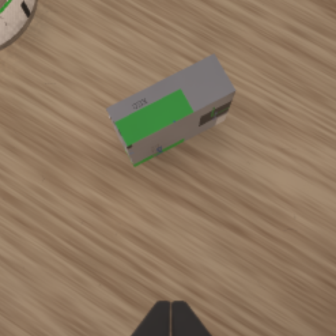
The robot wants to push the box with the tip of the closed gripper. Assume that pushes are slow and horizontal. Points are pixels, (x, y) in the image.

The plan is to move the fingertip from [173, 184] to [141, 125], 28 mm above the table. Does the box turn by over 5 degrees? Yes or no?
Yes
